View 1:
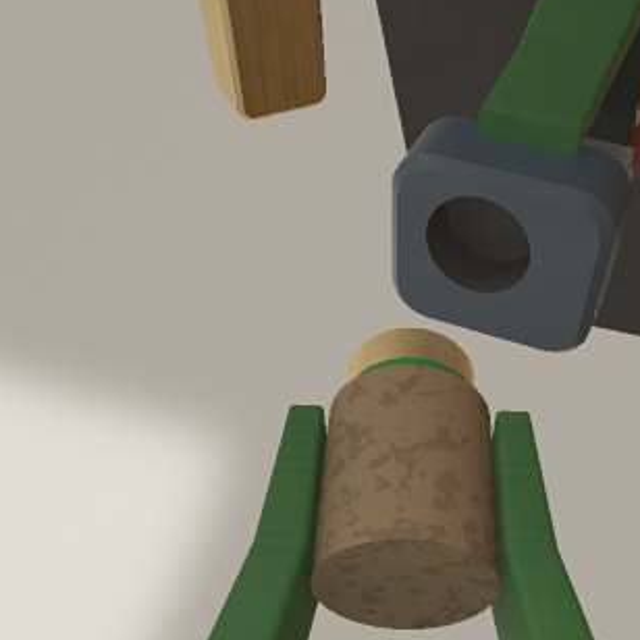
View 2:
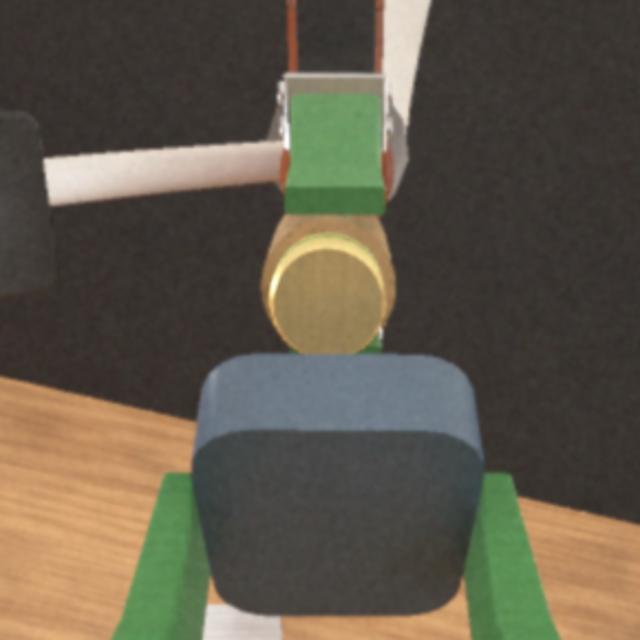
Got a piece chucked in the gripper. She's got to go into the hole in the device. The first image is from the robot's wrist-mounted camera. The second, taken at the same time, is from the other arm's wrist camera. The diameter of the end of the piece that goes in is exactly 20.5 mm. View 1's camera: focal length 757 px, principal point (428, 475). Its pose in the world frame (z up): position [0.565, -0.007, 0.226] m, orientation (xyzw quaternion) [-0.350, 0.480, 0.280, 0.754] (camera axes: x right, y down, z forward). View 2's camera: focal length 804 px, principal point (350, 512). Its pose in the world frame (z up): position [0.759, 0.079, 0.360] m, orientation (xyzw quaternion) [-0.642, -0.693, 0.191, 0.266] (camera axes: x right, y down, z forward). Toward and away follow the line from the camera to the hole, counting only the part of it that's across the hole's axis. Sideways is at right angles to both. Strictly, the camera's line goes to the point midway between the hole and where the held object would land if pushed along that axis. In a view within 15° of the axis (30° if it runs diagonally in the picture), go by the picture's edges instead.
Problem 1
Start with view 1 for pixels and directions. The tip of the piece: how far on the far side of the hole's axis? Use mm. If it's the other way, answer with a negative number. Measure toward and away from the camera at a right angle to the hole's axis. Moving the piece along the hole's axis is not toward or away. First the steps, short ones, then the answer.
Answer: View 1: tip at (411, 372), hole at (477, 247)
View 2: tip at (328, 305), hole at (312, 440)
Let g be the gap along the axis, d the offset away from view 1's camera, and s the offset to the right in view 1
s ≈ 0.8 mm
In view 1 it looks 22.4 mm out along the axis: 0.63 g + 0.78 d = 22.4
In view 2 it looks 2.0 mm across the axis (right is positive): 0.93 d + 0.38 s = 2.0
Solving: g = 33.3 mm, d = 1.8 mm
=> 1.8
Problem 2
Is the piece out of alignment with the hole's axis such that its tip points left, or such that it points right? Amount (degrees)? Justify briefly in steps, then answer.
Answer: Tip at (411, 372)
30 mm back along its center line: (407, 525)
If it were straight, that would be at (332, 511)
The difference has a component of 71.0 px right
At about 7.04 px/mm, that's 71.0 / 7.04 = 10.1 mm
Its rear end leans asin(10.1 / 30) = 20° that way, so its tip points left
=> 20 degrees left
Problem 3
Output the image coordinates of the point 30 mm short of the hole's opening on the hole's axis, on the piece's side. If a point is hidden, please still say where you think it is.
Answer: (418, 350)
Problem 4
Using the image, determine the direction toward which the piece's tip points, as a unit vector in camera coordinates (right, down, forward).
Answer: [0.01, -0.80, 0.60]
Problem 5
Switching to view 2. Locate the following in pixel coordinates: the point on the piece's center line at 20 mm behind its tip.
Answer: (329, 276)
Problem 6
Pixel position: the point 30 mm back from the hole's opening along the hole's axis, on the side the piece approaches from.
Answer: (316, 315)
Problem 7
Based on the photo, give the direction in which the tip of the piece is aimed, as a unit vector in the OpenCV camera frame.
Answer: [0.01, 0.50, -0.87]
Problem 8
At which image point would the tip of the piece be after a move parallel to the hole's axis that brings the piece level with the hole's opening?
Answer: (325, 441)
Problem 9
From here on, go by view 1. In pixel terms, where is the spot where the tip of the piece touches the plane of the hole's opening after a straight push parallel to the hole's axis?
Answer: (477, 256)
